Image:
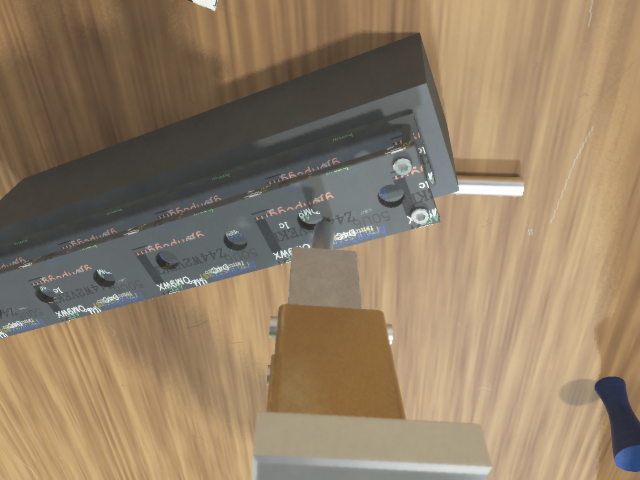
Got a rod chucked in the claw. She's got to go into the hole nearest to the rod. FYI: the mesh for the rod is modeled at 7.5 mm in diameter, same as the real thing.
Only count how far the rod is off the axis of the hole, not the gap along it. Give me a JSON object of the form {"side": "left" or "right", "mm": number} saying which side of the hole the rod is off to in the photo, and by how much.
{"side": "right", "mm": 5.7}
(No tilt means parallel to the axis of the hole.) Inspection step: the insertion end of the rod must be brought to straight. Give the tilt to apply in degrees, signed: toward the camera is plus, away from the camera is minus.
3.4°
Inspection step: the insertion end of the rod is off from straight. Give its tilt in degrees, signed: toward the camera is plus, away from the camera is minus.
-3.4°
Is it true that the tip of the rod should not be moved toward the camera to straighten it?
No
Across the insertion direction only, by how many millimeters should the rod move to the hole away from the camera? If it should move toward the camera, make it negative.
-1.1 mm
